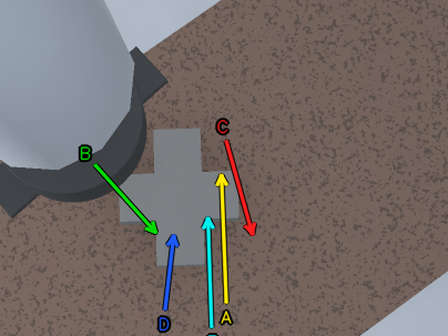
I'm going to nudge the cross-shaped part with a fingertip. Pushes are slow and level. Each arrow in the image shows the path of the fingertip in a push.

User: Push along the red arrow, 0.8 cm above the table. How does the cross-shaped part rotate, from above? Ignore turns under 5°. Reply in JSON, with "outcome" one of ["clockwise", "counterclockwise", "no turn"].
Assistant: {"outcome": "clockwise"}
